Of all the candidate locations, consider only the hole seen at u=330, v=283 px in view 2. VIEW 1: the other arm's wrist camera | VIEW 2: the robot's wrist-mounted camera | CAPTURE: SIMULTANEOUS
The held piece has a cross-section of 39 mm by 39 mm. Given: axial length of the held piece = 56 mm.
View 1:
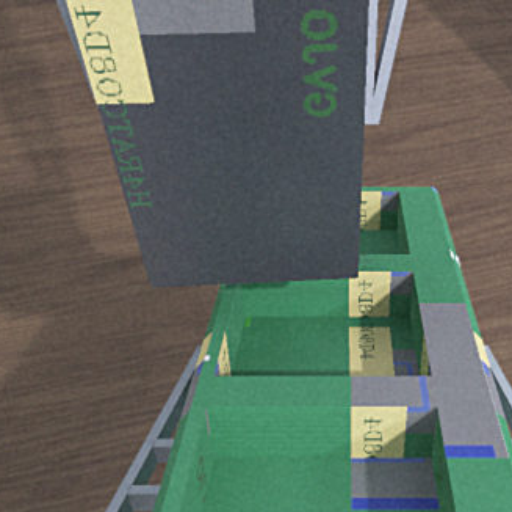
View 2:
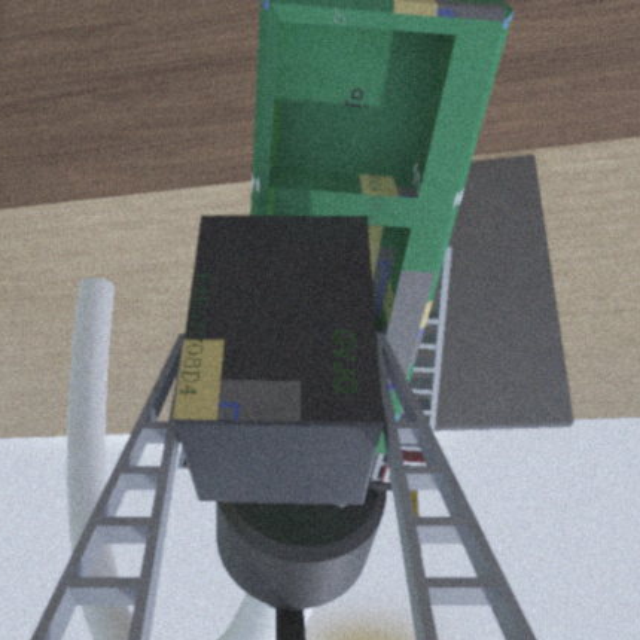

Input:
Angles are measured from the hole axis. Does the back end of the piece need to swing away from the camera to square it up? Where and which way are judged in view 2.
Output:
No
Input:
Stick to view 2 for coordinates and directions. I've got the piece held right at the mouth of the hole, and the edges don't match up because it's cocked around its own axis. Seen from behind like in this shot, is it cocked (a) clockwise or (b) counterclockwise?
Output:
b
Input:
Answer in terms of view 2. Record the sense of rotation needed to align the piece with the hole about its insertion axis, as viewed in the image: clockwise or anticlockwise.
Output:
clockwise
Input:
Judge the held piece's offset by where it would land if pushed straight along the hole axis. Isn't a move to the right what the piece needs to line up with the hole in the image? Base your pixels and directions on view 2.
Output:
Yes
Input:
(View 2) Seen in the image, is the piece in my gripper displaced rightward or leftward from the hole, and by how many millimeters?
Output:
Leftward, 12.5 mm
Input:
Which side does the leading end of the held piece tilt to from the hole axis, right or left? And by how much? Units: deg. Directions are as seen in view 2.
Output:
right, 1 degree
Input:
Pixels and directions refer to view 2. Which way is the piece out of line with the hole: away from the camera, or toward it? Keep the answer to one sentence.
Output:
It is out of line toward the camera.
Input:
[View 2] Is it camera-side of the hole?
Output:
Yes.
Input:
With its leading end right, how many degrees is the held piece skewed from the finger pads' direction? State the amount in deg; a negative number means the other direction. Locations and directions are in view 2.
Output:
+1
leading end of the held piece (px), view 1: (256, 219)
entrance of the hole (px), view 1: (325, 317)
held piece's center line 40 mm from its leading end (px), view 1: (233, 19)
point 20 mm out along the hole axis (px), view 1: (323, 227)
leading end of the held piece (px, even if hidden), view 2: (284, 270)
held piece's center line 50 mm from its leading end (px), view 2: (279, 442)
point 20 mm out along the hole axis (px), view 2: (333, 324)
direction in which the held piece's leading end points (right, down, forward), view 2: [0.03, -0.82, 0.57]
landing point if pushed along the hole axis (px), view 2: (284, 239)
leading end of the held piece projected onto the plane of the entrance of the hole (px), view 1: (261, 285)
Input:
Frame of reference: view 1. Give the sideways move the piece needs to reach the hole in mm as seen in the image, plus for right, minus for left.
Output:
+13.1 mm
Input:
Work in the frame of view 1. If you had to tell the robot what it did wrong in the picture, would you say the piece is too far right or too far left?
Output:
I'd say it's too far left.
